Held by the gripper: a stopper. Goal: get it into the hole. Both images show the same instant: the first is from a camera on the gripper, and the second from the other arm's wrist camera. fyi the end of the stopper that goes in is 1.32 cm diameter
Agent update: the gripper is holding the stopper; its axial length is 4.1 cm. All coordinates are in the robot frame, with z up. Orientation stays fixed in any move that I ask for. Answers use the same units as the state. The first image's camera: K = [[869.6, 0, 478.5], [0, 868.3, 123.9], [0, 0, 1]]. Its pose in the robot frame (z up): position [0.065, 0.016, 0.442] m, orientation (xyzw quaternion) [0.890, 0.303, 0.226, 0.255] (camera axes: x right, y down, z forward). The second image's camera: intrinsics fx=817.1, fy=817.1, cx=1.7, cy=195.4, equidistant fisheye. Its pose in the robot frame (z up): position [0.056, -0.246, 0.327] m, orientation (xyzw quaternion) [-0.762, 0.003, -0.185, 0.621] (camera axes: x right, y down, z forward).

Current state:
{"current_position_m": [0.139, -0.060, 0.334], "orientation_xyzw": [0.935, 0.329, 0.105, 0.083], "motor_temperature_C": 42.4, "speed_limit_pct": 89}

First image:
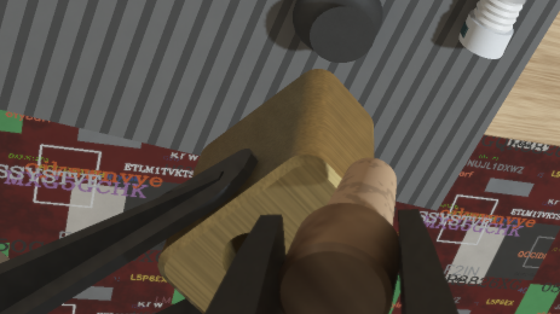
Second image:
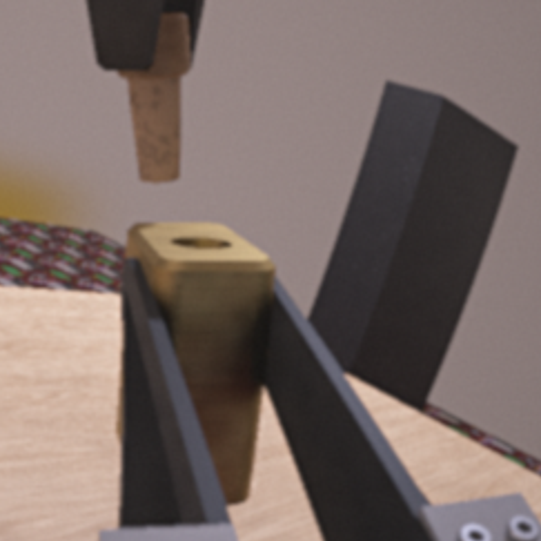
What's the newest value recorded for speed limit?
89%
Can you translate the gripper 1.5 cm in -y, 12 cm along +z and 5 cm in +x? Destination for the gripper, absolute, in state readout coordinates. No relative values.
[0.189, -0.075, 0.454]
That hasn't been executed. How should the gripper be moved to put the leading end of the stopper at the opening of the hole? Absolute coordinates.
[0.136, -0.095, 0.326]
